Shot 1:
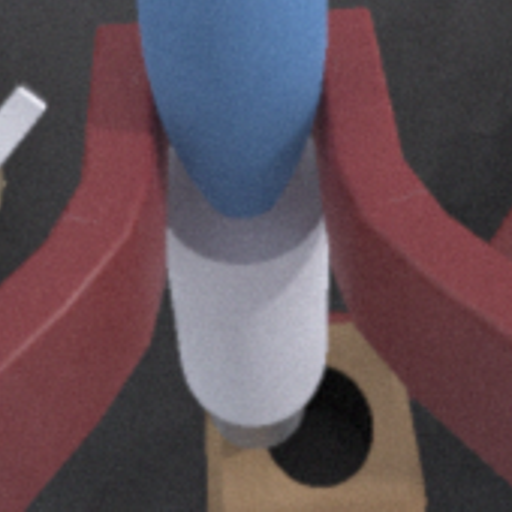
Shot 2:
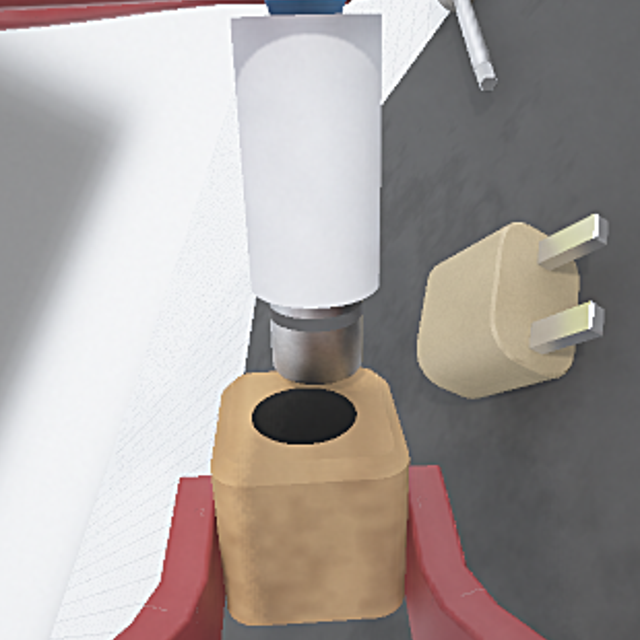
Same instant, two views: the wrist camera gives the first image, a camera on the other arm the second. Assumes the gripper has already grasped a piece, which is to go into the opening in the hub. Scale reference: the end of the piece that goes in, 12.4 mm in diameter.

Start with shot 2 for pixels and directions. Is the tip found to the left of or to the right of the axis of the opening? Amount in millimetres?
2.1 mm right

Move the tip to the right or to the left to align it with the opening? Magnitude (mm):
2.1 mm left

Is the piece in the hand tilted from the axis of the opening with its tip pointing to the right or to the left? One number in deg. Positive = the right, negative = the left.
0

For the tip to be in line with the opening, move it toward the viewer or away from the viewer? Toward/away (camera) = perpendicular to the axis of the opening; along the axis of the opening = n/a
Toward

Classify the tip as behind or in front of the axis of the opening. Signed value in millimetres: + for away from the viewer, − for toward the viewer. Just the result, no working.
+7.4
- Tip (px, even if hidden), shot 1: [256, 394]
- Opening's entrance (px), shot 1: [317, 423]
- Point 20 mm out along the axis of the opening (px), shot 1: [318, 341]
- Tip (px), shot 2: [317, 363]
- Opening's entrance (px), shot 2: [304, 414]
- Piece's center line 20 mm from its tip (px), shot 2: [313, 224]
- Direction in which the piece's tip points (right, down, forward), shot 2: [0.02, 0.91, 0.42]
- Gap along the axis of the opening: 3.5 mm
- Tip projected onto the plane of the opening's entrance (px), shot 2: [318, 385]
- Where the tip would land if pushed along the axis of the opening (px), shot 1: [257, 408]
